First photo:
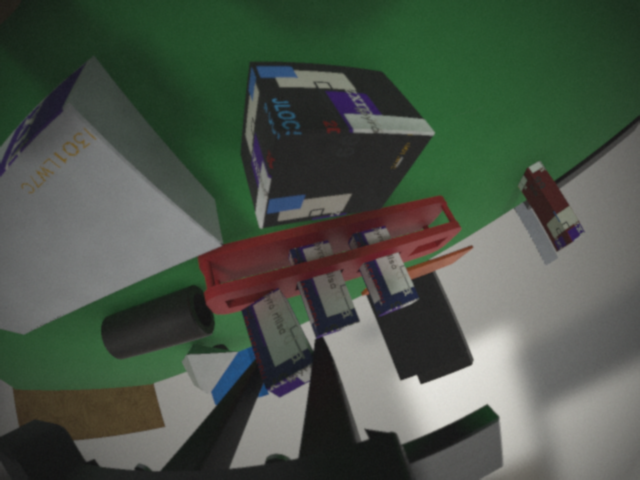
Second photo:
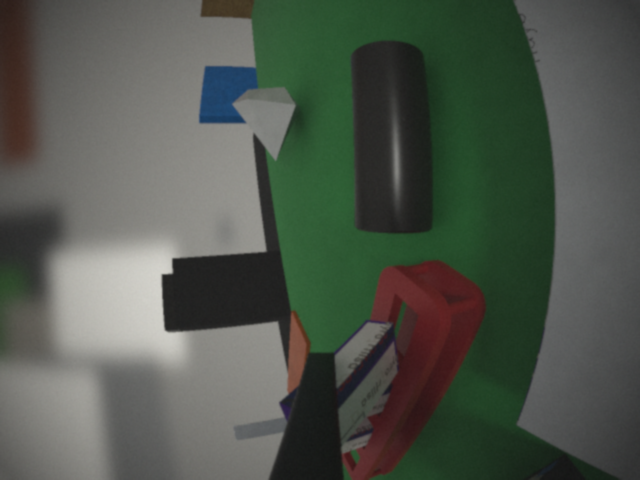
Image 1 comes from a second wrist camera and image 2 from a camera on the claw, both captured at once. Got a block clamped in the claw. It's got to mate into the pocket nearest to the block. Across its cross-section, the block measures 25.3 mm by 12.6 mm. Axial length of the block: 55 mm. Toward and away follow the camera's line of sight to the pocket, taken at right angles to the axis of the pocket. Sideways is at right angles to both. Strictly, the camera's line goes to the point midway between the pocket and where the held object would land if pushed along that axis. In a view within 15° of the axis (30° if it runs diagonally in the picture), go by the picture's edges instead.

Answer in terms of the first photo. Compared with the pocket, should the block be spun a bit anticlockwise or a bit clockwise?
clockwise
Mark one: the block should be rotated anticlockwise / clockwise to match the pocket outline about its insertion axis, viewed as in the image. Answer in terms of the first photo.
clockwise
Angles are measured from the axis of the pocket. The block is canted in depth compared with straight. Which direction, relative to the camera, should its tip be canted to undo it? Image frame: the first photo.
Toward the camera
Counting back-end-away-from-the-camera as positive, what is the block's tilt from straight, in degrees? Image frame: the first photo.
-32 degrees
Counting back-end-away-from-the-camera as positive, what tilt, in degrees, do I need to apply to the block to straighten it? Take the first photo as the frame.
32 degrees
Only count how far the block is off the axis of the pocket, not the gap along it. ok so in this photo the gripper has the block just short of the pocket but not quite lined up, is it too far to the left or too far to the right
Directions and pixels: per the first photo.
too far to the right
